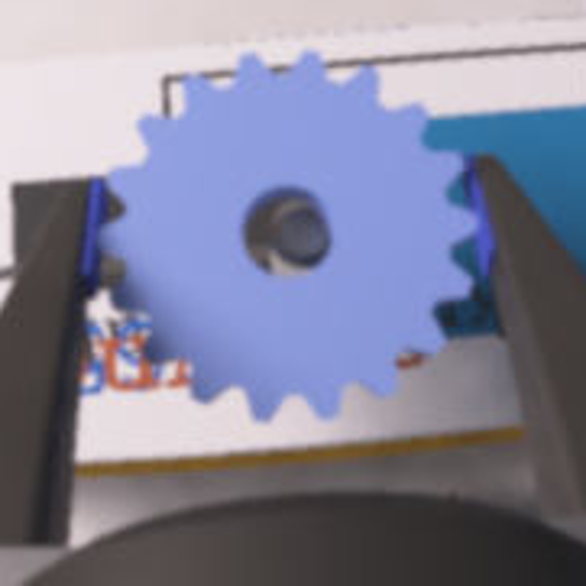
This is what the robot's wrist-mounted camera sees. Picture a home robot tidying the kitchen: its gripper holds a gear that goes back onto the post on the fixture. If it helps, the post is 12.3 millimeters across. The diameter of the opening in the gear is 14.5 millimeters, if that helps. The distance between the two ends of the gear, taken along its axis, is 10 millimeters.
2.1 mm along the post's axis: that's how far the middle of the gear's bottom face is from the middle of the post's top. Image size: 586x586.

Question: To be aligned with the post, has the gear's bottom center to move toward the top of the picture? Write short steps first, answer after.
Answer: Bottom at (287, 240), post at (304, 230)
Gap along the axis ≈ 2.1 mm
Pushed straight on, it lands at (287, 242)
Its miss has a component of 11.7 px toward the bottom of the picture
Scale that way ≈ 5.88 px/mm
Offset = 11.7 / 5.88 = 2.0 mm
Final answer: yes

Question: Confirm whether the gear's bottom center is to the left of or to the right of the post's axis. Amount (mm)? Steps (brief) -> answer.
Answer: Bottom at (287, 240), post at (304, 230)
Gap along the axis ≈ 2.1 mm
Pushed straight on, it lands at (287, 242)
Its miss has a component of 17.0 px to the left
Scale that way ≈ 5.97 px/mm
Offset = 17.0 / 5.97 = 2.8 mm
Final answer: 2.8 mm left
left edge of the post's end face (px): (280, 231)
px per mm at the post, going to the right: 6.0
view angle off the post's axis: 10°
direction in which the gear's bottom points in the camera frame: [0.03, 0.21, 0.98]
